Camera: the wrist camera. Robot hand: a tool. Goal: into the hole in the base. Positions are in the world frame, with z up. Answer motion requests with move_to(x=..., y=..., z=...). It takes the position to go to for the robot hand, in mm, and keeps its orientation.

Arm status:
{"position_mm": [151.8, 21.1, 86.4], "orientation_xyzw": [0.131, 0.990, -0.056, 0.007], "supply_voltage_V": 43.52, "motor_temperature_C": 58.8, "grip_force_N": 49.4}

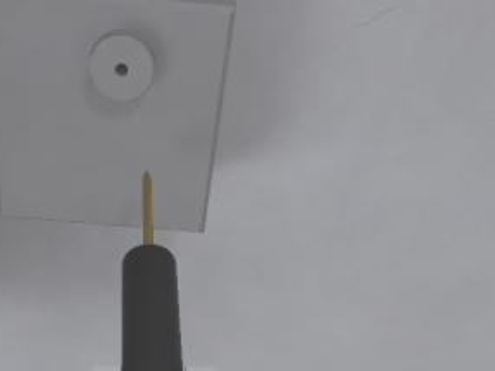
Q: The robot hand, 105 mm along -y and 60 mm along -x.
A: move_to(x=91.8, y=-83.9, z=86.4)
